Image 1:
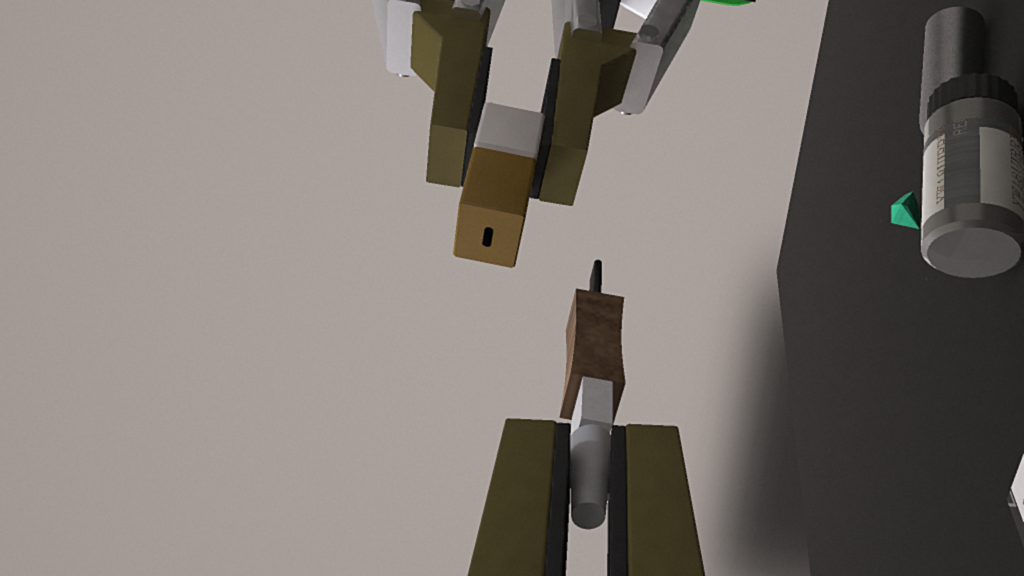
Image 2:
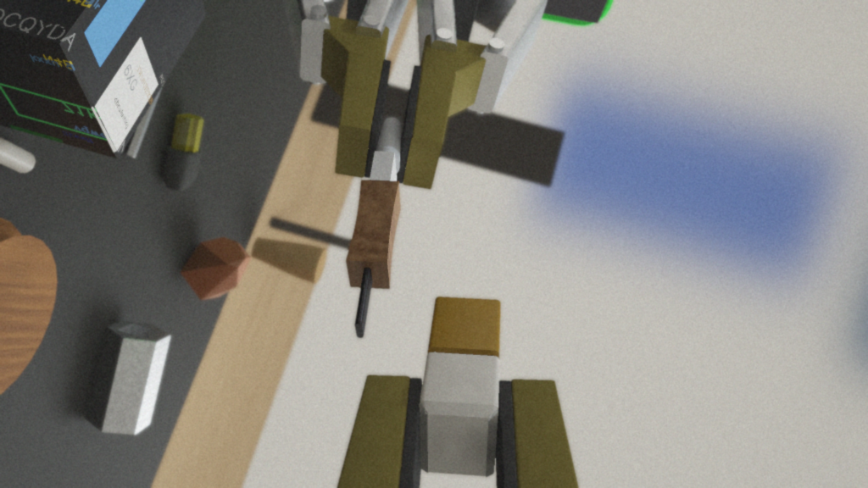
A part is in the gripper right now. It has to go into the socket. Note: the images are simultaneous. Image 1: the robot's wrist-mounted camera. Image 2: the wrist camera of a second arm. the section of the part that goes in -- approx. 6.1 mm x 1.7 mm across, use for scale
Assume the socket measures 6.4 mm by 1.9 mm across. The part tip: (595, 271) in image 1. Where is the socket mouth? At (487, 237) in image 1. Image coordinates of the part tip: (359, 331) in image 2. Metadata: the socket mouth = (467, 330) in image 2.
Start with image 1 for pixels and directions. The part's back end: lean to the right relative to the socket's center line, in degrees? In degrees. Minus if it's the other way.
1
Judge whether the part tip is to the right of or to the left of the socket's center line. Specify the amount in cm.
Right, 2.30 cm
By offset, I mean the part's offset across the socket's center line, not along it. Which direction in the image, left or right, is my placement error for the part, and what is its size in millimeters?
Right, 23.0 mm
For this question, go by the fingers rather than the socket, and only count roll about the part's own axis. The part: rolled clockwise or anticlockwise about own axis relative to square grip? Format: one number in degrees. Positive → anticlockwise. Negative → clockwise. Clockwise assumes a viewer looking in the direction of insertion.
-10
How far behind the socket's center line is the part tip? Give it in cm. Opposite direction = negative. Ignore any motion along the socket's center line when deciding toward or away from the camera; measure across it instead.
0.38
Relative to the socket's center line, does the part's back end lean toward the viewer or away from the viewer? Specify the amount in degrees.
Toward, 18°
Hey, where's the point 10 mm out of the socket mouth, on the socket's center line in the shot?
(479, 275)
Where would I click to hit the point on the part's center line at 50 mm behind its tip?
(590, 445)
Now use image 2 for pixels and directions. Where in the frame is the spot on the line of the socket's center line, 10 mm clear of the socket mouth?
(469, 301)
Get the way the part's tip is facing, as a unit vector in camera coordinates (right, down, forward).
[-0.07, 0.77, -0.63]
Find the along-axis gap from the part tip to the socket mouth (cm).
0.10 cm
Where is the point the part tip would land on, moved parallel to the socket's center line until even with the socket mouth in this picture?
(358, 334)
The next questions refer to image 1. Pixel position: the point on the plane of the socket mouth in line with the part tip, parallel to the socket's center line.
(596, 267)
